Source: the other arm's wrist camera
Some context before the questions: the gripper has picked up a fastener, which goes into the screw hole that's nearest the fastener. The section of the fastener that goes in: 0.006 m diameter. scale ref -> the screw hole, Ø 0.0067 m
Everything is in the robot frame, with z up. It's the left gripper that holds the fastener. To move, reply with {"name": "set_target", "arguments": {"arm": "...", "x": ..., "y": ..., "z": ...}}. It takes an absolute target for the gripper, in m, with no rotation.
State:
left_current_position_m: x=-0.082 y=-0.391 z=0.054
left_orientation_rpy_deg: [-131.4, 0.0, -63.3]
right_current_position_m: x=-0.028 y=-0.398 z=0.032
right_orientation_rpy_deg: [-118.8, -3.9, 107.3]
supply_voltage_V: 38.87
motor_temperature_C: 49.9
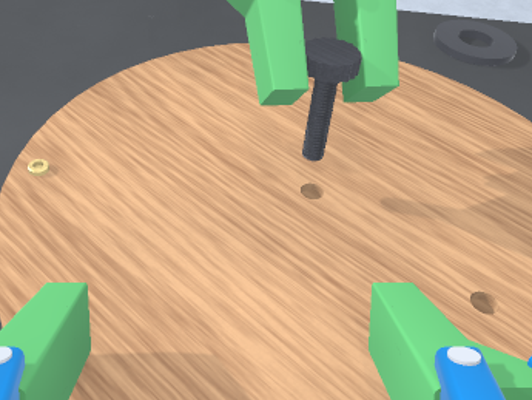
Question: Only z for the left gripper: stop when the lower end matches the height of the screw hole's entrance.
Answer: {"name": "set_target", "arguments": {"arm": "left", "x": -0.082, "y": -0.391, "z": 0.041}}

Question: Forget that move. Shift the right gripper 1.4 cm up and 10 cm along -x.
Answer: {"name": "set_target", "arguments": {"arm": "right", "x": -0.128, "y": -0.398, "z": 0.046}}
